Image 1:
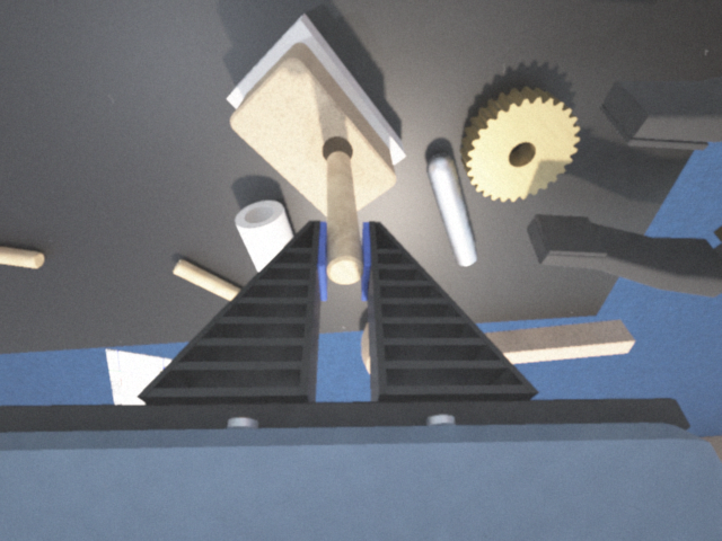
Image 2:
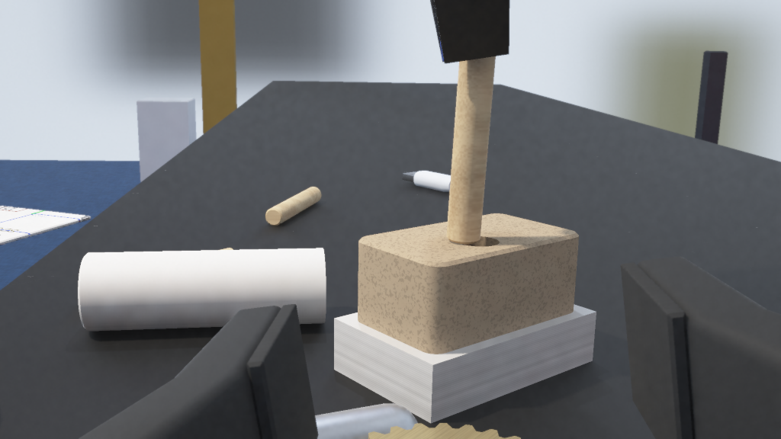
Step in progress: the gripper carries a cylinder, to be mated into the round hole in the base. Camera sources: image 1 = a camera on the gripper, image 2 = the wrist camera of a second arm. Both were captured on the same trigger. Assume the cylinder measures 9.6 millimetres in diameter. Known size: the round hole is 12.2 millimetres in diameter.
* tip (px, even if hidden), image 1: x=338, y=162
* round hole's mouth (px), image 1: x=337, y=151
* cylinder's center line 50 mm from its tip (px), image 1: x=343, y=236
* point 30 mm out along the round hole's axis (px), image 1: x=335, y=192
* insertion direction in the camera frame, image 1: [-0.03, -0.68, 0.74]
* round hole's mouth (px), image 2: x=478, y=241
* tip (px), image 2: x=463, y=239
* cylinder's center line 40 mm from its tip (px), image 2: x=474, y=99
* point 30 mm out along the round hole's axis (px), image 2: x=482, y=136
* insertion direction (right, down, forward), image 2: [-0.02, 0.97, 0.22]
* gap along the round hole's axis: 0.4 mm
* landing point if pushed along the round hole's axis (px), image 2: x=463, y=241
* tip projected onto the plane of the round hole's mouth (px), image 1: x=338, y=162

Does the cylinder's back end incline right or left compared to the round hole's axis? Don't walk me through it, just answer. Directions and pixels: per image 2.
right

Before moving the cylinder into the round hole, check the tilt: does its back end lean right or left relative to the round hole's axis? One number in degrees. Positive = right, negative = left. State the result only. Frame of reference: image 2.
2

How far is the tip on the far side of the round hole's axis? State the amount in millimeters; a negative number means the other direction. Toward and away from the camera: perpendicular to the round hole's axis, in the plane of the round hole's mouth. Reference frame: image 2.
-0.8

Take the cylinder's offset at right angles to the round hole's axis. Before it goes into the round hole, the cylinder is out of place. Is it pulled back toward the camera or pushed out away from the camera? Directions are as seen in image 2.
Pulled back

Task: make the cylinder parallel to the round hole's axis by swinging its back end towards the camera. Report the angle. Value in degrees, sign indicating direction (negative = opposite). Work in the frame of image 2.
-2

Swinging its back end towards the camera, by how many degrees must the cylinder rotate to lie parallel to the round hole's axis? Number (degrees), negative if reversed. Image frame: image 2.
-2

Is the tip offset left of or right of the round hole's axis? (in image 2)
left

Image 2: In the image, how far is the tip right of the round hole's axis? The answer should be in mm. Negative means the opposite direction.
-4.3

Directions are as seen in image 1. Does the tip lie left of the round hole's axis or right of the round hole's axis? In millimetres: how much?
right, 0.6 mm

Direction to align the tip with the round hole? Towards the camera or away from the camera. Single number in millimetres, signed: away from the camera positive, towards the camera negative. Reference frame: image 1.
-4.3

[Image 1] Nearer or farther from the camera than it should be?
farther
